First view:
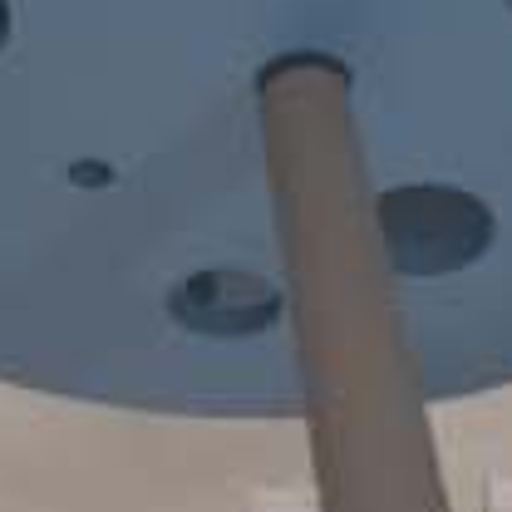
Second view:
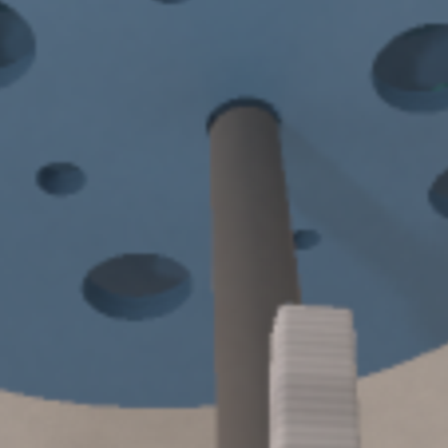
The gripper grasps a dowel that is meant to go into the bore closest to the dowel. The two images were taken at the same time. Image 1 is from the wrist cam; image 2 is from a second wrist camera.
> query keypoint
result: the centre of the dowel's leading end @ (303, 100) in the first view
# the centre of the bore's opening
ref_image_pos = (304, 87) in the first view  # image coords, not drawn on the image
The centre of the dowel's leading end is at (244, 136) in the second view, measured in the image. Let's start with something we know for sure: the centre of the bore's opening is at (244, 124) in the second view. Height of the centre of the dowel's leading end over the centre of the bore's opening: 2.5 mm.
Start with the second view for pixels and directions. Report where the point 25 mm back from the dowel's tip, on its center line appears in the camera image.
(252, 239)
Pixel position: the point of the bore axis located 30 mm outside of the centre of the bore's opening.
(247, 279)
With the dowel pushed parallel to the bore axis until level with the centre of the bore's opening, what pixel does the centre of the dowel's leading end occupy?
(244, 124)
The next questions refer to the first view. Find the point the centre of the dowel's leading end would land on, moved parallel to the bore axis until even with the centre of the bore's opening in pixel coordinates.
(304, 86)
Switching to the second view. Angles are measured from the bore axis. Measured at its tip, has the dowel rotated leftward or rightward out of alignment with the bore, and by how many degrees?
Leftward, 2°
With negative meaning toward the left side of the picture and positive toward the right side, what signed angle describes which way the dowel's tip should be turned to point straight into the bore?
+2°
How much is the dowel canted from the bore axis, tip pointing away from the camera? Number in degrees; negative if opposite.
12
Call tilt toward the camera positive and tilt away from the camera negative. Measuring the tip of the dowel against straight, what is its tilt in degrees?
-12°
